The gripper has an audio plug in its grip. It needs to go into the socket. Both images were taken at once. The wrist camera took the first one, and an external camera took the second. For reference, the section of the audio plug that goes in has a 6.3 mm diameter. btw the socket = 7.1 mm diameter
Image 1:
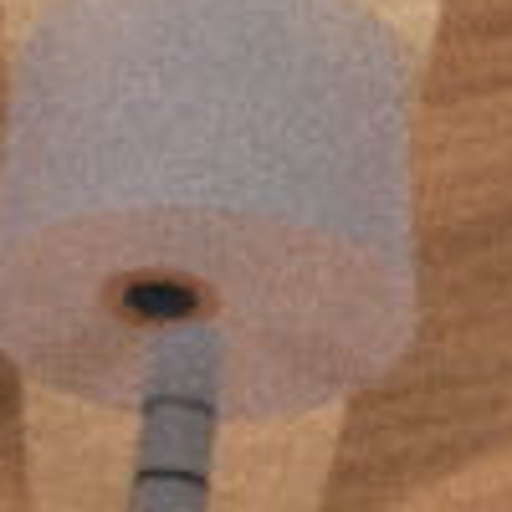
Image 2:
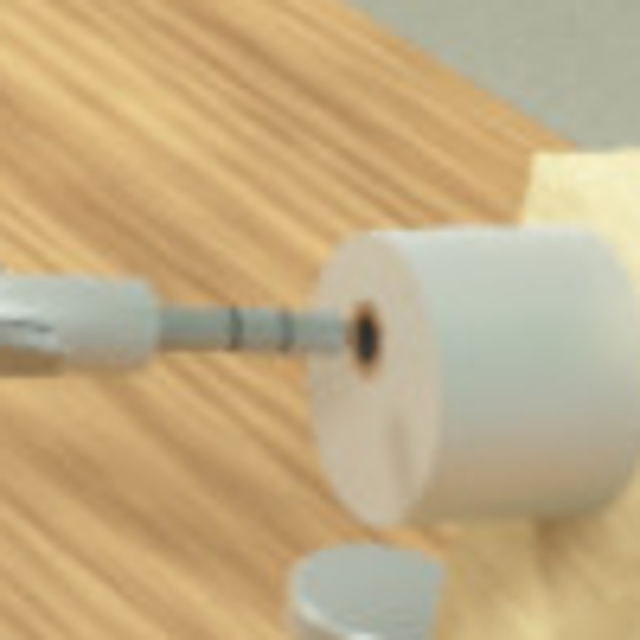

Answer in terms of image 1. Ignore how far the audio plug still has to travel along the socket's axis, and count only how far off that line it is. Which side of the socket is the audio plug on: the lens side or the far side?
the lens side
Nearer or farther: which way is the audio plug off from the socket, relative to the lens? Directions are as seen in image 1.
Nearer
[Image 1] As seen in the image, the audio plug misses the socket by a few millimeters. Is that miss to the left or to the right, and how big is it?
To the right, 2.8 mm
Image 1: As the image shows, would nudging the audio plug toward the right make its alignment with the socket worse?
Yes
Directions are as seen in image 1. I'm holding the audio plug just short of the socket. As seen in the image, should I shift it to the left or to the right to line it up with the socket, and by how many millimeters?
To the left, 2.8 mm
